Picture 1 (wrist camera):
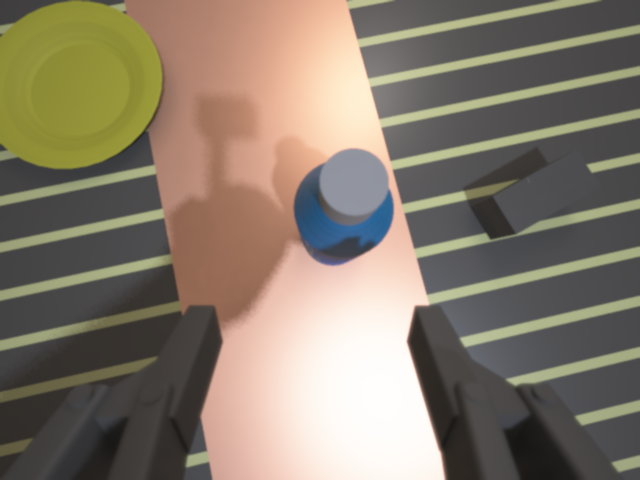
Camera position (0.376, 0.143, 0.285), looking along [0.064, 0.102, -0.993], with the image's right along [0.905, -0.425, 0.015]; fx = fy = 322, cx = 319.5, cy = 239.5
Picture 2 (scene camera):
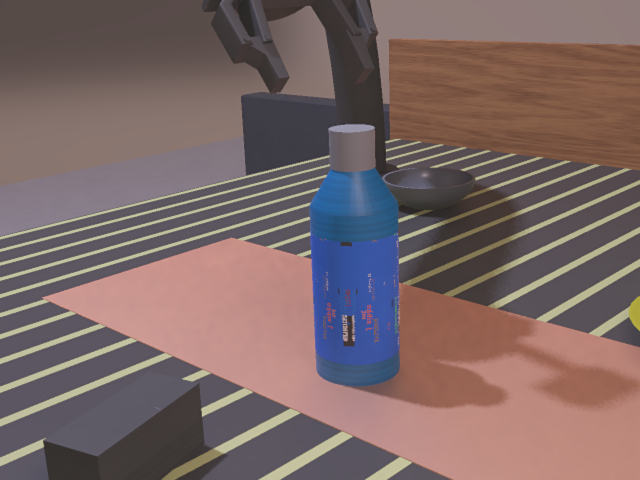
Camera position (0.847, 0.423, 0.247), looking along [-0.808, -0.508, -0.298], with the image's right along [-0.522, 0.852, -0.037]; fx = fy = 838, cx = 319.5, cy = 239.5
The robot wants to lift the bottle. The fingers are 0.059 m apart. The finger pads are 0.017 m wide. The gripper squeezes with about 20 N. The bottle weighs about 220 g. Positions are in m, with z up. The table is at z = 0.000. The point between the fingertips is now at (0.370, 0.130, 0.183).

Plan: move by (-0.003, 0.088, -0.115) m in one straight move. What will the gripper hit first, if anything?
The bottle
